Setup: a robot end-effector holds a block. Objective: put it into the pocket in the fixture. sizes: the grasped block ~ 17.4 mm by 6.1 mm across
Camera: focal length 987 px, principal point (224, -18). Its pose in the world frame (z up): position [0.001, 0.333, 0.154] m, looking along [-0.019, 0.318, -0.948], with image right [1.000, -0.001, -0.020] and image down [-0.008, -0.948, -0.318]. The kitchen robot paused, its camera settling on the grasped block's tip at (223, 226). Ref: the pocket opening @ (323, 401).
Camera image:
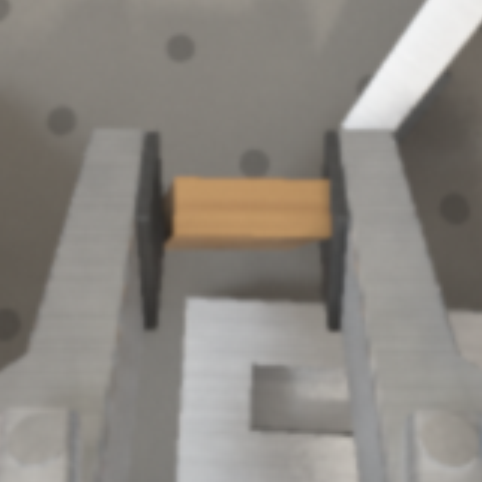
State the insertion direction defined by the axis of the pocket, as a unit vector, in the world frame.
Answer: [0.00, 0.00, -1.00]
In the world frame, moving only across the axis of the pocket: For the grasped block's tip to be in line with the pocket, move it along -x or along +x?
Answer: +x
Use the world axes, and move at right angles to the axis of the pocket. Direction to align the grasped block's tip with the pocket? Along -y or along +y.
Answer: -y
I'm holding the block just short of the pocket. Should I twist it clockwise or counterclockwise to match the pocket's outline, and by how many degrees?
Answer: Clockwise, 3 degrees.
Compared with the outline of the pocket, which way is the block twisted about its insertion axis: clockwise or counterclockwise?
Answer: It's twisted counterclockwise.
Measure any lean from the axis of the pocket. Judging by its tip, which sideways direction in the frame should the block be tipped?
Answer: Right
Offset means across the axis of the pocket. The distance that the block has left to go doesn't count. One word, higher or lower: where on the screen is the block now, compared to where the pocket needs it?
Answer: higher
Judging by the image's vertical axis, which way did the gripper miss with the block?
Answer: Up
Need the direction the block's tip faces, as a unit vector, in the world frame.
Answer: [-0.14, 0.01, -0.99]
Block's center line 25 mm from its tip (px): (249, 209)
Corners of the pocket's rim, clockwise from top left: (251, 364), (397, 371), (398, 439), (249, 431)
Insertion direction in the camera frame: [0.02, 0.32, 0.95]
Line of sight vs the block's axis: 8 degrees
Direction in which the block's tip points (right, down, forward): [-0.12, 0.31, 0.94]
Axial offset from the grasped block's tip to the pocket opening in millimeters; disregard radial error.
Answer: Can't tell exactly from nearly end-on: about 0 to 10 mm. A look from the side would settle it.
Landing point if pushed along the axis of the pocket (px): (223, 228)
